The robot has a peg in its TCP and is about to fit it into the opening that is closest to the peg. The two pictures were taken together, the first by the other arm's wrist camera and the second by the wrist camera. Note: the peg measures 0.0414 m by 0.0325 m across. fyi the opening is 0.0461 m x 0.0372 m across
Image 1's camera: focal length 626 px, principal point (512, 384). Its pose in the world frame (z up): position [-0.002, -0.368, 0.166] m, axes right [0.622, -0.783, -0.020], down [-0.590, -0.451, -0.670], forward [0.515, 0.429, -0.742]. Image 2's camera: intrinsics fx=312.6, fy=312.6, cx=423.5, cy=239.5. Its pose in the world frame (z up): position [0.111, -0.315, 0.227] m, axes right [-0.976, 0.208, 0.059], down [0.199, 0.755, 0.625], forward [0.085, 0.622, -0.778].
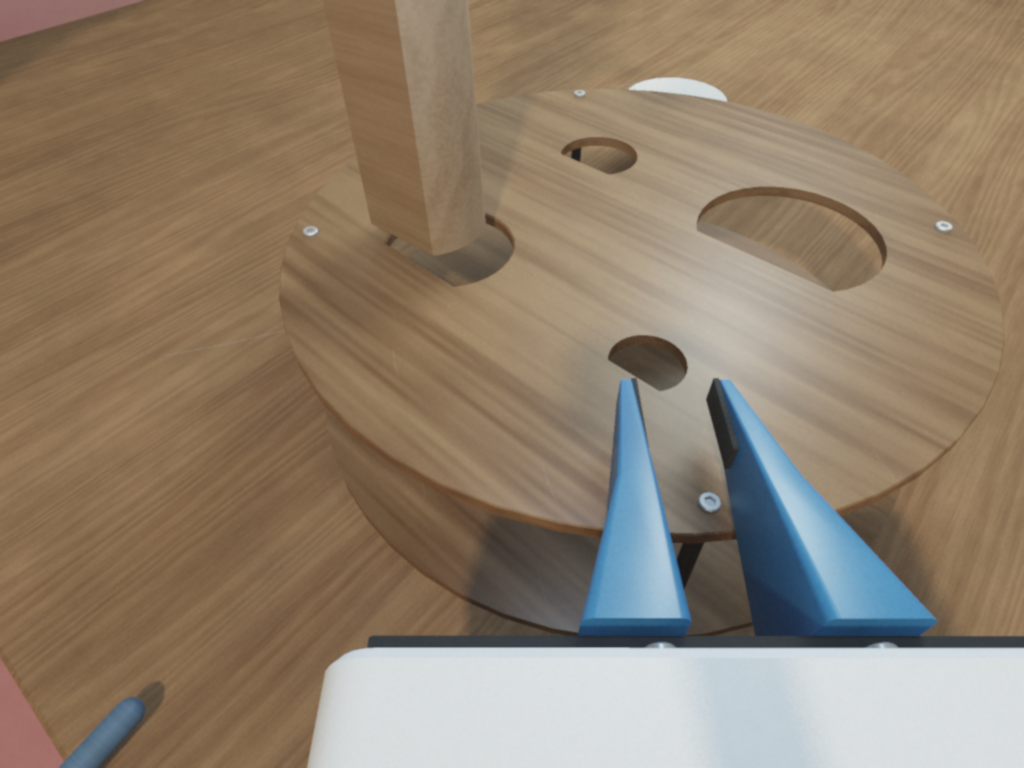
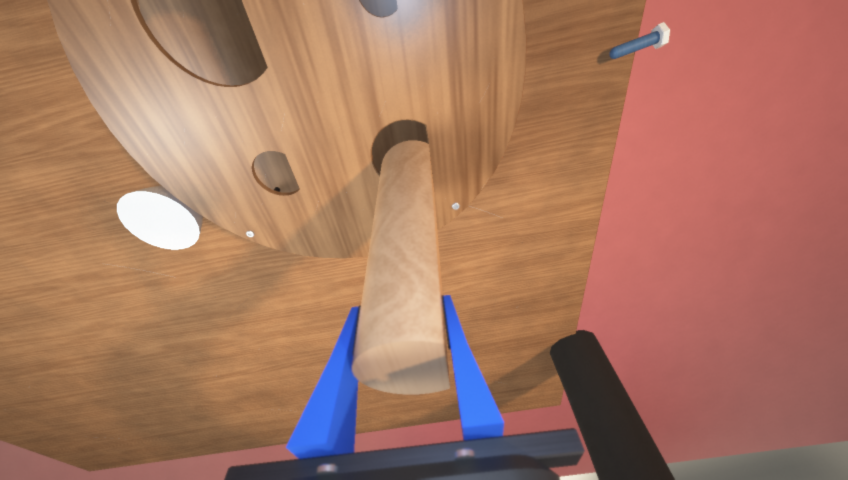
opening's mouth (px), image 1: (448, 245)
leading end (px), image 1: (426, 225)
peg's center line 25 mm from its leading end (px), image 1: (416, 156)
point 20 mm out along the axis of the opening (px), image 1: (442, 194)
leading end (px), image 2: (413, 170)
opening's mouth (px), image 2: (407, 156)
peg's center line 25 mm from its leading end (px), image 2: (413, 192)
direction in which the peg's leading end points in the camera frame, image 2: [-0.02, -0.69, 0.73]
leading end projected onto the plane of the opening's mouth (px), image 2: (413, 166)
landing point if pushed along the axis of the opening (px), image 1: (429, 240)
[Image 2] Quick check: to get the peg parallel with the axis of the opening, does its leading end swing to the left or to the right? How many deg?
2° left
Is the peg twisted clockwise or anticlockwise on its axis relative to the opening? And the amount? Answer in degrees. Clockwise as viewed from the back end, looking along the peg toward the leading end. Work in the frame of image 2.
0°
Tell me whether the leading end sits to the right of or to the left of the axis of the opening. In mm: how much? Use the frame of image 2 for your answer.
3.4 mm right
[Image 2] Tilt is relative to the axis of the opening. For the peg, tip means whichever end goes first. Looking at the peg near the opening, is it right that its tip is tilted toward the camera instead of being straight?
Yes
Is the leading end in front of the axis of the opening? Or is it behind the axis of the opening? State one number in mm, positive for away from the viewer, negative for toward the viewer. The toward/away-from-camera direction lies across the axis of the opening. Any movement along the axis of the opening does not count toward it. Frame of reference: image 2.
7.1
